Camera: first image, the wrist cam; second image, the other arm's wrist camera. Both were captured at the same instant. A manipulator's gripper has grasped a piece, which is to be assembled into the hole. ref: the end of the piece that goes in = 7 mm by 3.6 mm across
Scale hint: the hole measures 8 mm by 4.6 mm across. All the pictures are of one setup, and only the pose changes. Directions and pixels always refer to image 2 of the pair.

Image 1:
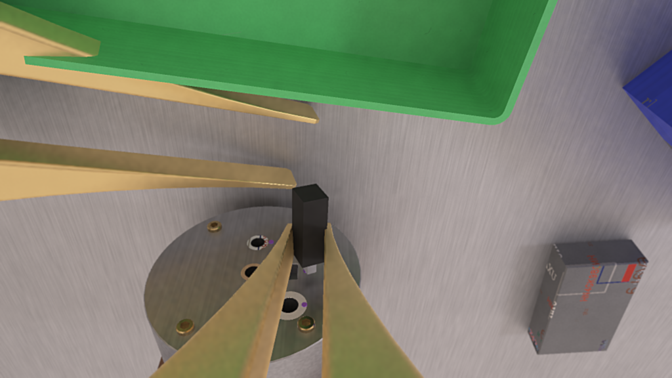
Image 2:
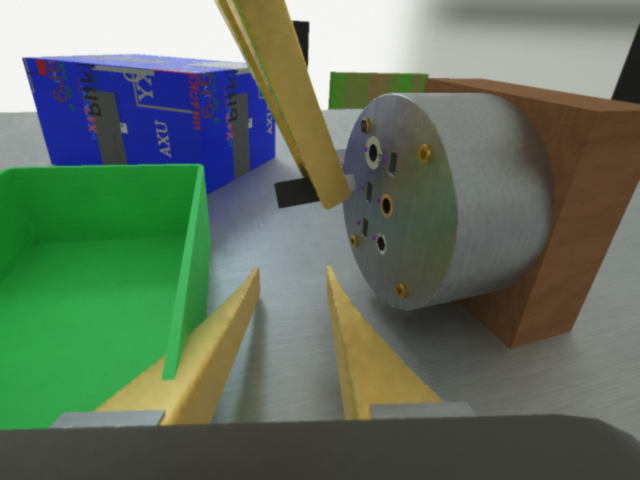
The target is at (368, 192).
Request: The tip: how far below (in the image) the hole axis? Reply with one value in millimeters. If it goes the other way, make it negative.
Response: -5
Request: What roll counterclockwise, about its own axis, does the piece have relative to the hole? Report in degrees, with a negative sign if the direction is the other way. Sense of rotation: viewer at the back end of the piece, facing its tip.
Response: 25
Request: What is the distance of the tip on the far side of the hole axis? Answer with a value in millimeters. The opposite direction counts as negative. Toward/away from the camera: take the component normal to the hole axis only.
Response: 5
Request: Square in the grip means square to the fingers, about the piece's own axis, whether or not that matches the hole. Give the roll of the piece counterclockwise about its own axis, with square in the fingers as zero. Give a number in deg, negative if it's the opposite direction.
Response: 25
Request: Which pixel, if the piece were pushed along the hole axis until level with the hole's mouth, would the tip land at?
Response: (362, 181)
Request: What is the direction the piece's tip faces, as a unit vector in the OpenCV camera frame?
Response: [0.95, -0.20, 0.24]

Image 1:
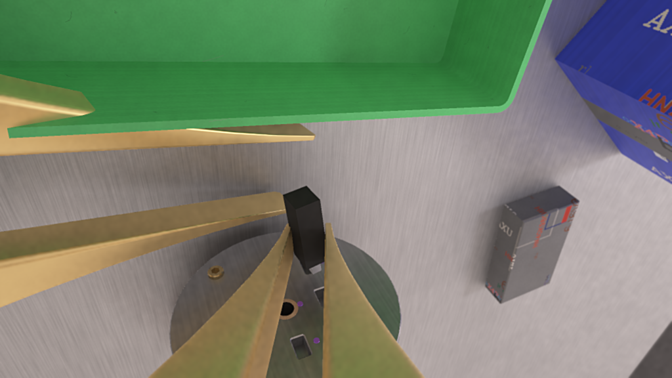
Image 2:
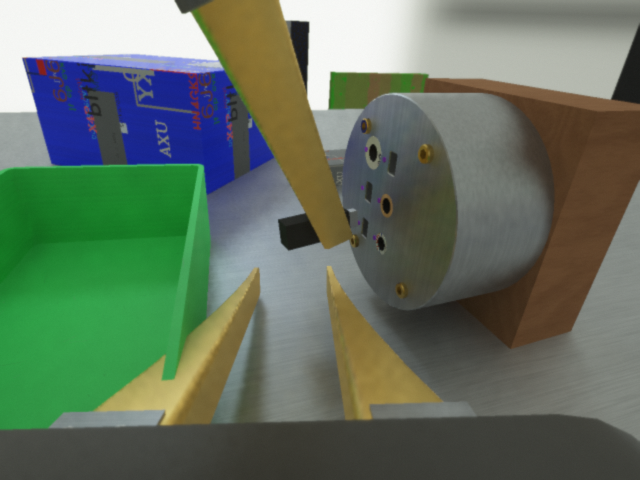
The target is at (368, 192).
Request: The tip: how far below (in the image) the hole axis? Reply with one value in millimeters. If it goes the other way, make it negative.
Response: 10
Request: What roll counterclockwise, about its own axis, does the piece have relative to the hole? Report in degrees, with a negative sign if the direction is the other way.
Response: 7
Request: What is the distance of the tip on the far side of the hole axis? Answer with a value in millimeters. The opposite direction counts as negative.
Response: 4
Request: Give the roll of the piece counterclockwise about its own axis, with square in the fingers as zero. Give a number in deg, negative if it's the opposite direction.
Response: 28
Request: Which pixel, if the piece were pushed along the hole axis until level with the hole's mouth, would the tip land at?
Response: (366, 215)
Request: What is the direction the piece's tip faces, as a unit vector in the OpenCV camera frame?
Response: [0.90, -0.23, 0.36]

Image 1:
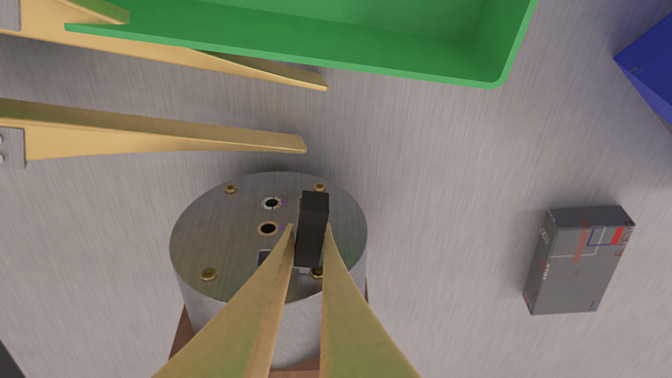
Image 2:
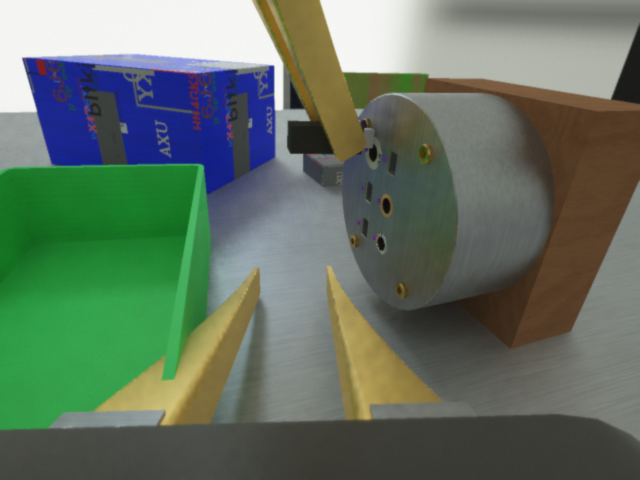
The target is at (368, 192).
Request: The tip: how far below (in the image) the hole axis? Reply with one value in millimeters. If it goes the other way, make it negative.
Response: -21
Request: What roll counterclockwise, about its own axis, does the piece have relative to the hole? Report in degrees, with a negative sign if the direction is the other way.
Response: 0
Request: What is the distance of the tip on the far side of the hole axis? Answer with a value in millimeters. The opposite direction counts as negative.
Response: -6
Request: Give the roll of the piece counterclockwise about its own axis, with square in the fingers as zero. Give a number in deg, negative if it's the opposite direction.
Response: 0
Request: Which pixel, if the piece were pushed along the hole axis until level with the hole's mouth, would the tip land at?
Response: (373, 138)
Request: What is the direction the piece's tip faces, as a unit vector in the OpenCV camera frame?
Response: [0.98, -0.04, 0.21]
